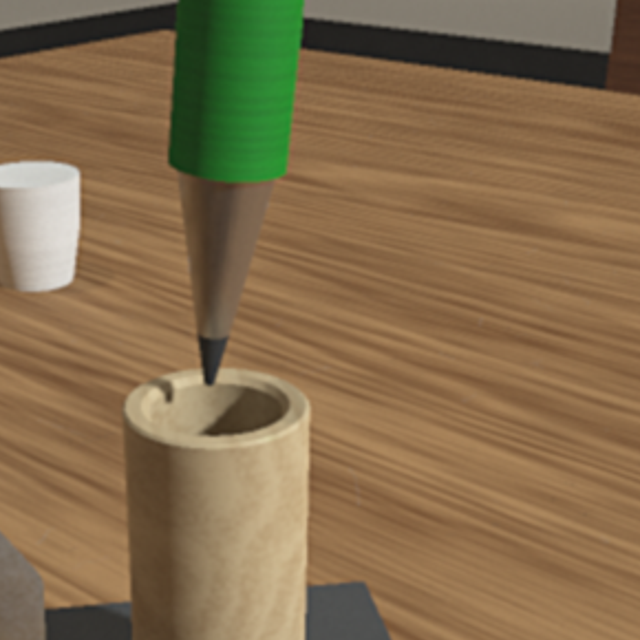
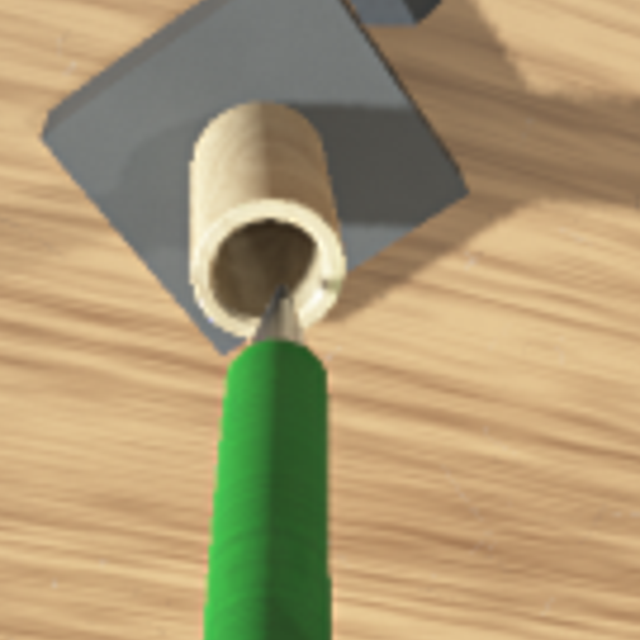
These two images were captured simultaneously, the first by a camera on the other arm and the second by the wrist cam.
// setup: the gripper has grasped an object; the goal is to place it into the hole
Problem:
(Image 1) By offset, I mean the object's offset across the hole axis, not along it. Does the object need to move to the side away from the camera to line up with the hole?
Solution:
No
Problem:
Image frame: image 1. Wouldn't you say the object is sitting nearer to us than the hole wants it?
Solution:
No
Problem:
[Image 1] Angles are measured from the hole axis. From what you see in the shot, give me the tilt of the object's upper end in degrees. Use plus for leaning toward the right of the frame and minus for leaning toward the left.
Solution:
5°
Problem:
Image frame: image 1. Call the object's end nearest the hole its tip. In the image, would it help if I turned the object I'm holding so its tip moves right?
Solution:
Yes
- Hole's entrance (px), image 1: x=215, y=403
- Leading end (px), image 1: x=209, y=383
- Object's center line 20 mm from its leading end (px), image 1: x=222, y=227
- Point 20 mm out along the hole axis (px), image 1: x=213, y=246
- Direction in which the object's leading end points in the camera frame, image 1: [-0.07, 0.89, 0.45]
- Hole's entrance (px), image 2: x=269, y=272
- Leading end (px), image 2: x=282, y=288
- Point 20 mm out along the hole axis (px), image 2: x=276, y=334
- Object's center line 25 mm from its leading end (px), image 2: x=277, y=375
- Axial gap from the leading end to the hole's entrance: 1.5 mm
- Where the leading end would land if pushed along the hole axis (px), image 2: x=282, y=284
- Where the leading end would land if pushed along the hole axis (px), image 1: x=209, y=394
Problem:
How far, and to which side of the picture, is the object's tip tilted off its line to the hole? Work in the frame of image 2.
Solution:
5° to the right
